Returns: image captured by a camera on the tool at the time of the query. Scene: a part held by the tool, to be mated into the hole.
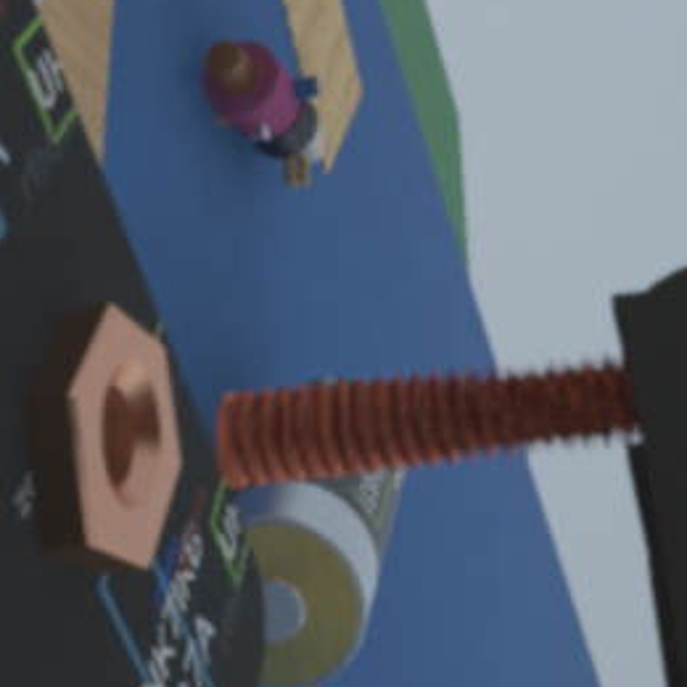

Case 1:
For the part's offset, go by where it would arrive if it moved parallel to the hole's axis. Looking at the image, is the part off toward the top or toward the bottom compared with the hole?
It's off toward the bottom of the image.

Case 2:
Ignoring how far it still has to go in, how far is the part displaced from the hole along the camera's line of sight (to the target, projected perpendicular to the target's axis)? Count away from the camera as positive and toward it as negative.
+1 mm

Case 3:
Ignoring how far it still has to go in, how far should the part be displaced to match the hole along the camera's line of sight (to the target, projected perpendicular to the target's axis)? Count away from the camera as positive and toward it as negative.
-1 mm

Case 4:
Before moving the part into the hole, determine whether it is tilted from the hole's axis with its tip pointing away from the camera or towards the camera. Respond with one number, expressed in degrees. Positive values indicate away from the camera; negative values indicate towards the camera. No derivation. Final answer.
-4.1

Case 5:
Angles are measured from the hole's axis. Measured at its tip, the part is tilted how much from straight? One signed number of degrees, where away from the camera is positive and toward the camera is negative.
-4.1°

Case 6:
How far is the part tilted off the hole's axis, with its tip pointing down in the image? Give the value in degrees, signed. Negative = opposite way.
-2.4
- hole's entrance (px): [132, 433]
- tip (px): [227, 440]
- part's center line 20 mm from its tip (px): [463, 415]
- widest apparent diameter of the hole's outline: 106 px
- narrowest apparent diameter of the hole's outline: 42 px
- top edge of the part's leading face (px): [226, 392]
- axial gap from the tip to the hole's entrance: 0.8 cm
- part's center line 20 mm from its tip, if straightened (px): [460, 405]
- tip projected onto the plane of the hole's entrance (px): [138, 453]
